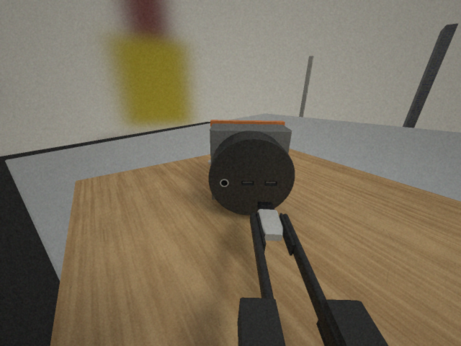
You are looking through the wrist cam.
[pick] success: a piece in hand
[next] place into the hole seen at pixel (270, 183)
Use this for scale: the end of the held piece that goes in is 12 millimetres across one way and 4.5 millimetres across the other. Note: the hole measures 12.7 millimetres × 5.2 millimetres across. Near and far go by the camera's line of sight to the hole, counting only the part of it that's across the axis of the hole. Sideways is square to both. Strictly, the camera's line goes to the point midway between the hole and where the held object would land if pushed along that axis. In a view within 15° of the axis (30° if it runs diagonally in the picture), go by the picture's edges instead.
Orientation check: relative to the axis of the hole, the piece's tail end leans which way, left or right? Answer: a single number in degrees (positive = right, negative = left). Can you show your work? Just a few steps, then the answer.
Tip at (264, 203)
30 mm back along its center line: (271, 229)
If it were straight, that would be at (272, 229)
The difference has a component of 1.2 px left
At about 1.5 px/mm, that's 1.2 / 1.5 = 0.8 mm
Its tail end leans asin(0.8 / 30) = 2° that way, so its tip points right
=> -2
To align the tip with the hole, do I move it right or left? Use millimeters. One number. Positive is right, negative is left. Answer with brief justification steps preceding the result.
Tip at (264, 203), hole at (270, 183)
Gap along the axis ≈ 36.5 mm
Pushed straight in, it lands at (258, 183)
Its miss has a component of 11.6 px left
Scale that way ≈ 1.01 px/mm
Offset = 11.6 / 1.01 = 11.5 mm
=> 11.5
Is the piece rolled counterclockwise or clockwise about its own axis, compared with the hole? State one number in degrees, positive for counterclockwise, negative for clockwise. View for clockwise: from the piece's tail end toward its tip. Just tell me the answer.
-2
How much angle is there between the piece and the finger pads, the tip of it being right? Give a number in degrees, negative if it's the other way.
2
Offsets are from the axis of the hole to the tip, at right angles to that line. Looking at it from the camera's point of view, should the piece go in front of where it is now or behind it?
behind
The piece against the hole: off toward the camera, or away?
toward the camera
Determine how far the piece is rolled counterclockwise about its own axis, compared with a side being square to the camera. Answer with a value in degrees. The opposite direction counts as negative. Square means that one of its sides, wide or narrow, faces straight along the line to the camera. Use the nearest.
-19
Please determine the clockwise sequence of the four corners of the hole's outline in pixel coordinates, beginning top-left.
(264, 181), (277, 181), (276, 185), (264, 185)
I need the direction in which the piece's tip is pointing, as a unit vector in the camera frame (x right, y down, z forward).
[0.02, -0.41, 0.91]
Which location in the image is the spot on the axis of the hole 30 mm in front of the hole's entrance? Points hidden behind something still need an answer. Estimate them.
(278, 200)
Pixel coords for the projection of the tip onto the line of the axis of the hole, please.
(280, 204)
